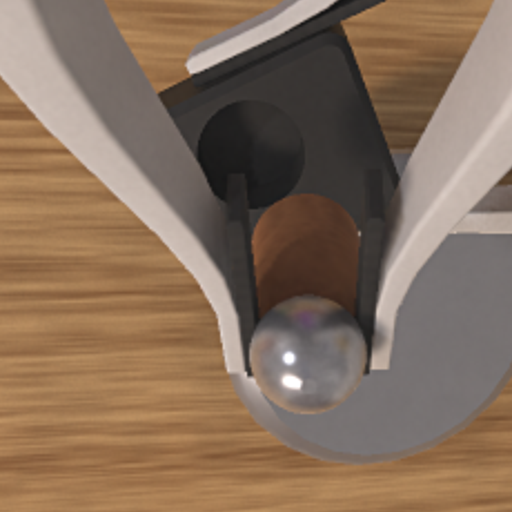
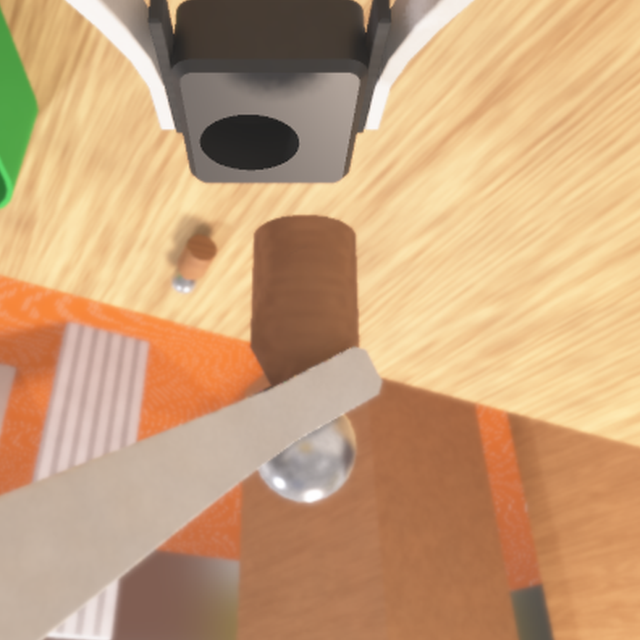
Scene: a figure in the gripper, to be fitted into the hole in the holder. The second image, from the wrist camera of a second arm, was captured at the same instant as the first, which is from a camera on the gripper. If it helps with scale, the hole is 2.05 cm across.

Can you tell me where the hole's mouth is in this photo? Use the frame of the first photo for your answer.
[251, 156]
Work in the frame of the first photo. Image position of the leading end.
[305, 245]
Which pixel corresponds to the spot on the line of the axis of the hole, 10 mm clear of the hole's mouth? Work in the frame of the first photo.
[252, 175]
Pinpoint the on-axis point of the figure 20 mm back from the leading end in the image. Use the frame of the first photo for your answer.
[306, 298]
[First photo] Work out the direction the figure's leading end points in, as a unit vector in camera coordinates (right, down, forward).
[0.01, -0.63, 0.77]
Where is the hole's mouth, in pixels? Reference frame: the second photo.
[249, 144]
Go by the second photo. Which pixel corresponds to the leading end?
[304, 234]
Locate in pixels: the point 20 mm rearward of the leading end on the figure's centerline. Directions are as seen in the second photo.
[304, 340]
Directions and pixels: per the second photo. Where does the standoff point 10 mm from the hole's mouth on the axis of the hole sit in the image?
[249, 186]
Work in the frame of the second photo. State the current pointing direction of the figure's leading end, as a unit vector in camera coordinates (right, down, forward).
[0.02, -0.92, 0.39]
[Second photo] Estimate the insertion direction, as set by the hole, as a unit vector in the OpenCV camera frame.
[0.00, -0.90, 0.44]
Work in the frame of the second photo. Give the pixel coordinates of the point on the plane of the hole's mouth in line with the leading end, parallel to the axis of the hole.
[302, 130]
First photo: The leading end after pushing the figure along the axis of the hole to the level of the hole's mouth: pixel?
[297, 195]
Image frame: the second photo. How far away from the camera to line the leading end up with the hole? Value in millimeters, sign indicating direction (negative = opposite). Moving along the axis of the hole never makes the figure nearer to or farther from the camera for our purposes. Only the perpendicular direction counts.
4.9
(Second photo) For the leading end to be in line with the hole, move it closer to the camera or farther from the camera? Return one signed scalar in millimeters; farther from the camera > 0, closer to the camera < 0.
4.9
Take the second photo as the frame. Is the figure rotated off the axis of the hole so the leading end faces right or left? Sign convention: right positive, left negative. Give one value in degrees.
1
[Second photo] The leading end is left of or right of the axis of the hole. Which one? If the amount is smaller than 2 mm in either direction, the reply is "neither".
Right
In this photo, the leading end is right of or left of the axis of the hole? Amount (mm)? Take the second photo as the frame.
10.6 mm right
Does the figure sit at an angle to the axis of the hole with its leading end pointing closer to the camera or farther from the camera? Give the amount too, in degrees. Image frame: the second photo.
3° closer
